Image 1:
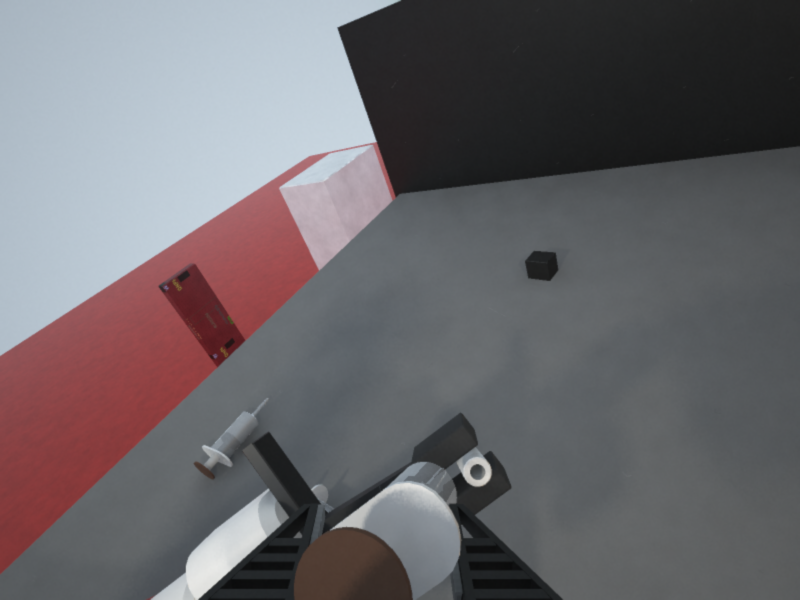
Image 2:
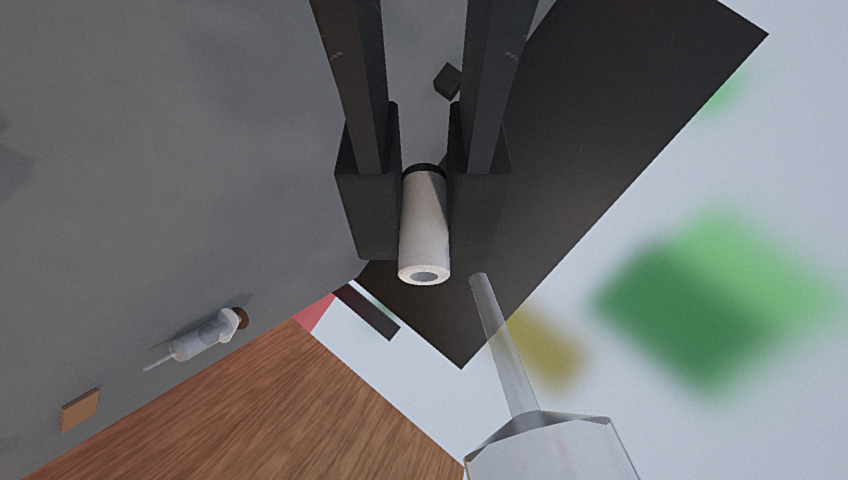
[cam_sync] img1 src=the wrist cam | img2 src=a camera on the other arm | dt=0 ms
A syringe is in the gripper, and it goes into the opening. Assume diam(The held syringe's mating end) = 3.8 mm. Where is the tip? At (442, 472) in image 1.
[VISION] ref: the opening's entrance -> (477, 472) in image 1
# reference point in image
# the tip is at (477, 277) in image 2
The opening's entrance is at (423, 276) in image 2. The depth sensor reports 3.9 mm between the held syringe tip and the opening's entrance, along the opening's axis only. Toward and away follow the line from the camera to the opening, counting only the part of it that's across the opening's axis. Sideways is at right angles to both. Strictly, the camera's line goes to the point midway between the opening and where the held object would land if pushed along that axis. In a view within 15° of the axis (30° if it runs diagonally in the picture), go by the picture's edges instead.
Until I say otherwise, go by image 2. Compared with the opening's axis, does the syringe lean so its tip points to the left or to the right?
Left

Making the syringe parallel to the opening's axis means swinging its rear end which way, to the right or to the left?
Left

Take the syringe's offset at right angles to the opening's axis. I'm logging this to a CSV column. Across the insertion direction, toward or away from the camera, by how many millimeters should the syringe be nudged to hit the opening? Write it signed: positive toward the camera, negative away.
-9.2

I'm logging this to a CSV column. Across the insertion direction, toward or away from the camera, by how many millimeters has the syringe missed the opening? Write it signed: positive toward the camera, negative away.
9.2

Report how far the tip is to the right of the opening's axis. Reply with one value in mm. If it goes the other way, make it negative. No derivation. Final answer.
9.7

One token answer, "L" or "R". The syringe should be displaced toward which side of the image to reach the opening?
L

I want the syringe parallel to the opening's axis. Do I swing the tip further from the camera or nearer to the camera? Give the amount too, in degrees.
Nearer, 13 degrees

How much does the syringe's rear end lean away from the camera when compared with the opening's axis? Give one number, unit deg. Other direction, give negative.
-13
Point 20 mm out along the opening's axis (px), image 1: (489, 489)
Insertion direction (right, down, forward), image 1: [0.00, 0.11, 0.99]
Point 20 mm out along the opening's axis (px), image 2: (423, 385)
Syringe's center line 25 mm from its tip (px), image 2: (537, 446)
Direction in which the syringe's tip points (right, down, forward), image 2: [-0.19, -0.74, 0.64]
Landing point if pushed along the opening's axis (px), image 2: (475, 256)
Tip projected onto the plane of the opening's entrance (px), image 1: (441, 469)
